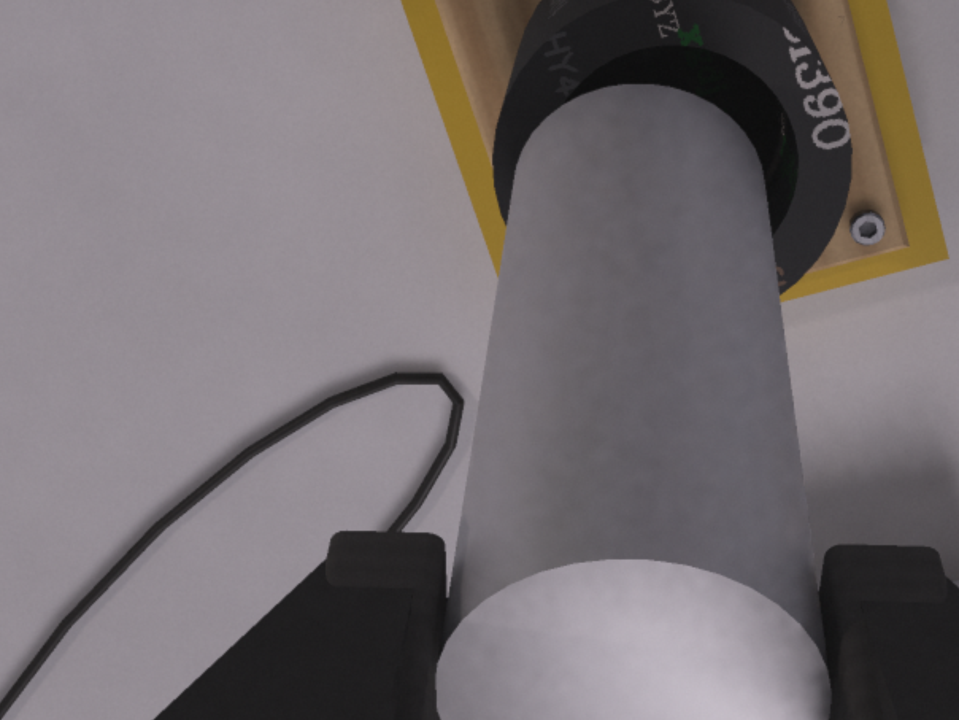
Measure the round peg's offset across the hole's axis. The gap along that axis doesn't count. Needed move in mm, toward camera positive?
1 mm
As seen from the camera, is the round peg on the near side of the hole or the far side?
far
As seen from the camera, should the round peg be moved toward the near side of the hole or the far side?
near
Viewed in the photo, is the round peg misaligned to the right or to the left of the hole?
Left
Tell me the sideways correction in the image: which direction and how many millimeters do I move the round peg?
Right, 4 mm
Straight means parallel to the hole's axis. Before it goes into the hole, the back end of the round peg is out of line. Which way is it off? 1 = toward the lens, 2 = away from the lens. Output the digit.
2
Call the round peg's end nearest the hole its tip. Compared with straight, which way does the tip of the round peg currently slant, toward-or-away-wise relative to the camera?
Toward the camera
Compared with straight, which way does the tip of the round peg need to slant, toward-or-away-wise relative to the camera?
Away from the camera
